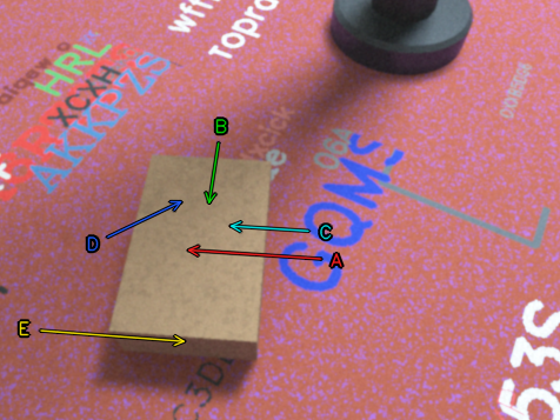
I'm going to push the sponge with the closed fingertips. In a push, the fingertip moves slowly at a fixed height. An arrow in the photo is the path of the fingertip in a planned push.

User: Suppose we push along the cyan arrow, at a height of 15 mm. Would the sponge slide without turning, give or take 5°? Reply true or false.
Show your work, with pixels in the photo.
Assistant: The push goes from (308, 231) to (231, 226).
In the photo, it goes mostly left.
The center of mass is at (201, 251).
The push's line passes above the center of mass.
Pushing left, above the center of mass, turns it counterclockwise.
Answer: false
